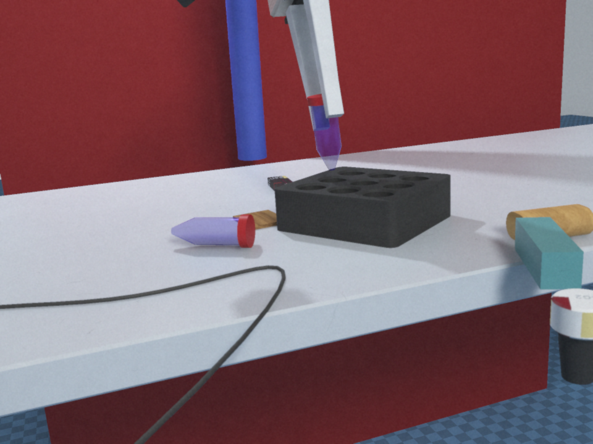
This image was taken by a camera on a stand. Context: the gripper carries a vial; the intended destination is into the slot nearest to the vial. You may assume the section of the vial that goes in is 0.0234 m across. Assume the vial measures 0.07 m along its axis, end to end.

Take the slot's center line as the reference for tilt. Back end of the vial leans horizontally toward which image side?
Left
